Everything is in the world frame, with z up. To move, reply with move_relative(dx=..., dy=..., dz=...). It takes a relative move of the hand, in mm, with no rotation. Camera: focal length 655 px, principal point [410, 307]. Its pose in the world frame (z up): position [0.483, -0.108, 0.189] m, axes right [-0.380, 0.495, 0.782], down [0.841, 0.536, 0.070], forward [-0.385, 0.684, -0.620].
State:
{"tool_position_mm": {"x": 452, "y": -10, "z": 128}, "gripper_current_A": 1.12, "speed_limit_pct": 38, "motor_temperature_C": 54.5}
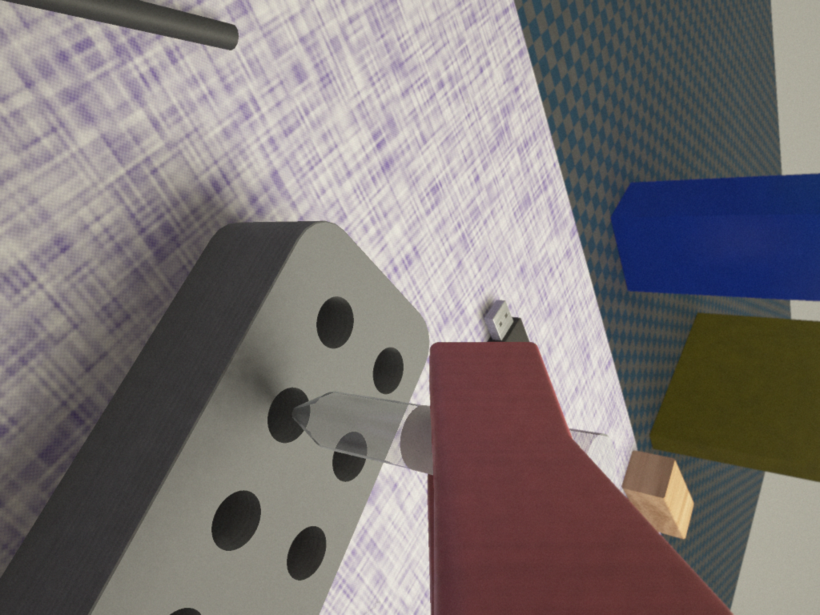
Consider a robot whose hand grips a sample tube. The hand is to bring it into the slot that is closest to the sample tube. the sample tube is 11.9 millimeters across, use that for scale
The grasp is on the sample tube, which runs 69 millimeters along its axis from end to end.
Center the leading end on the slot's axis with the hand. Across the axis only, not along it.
move_relative(dx=0, dy=2, dz=0)
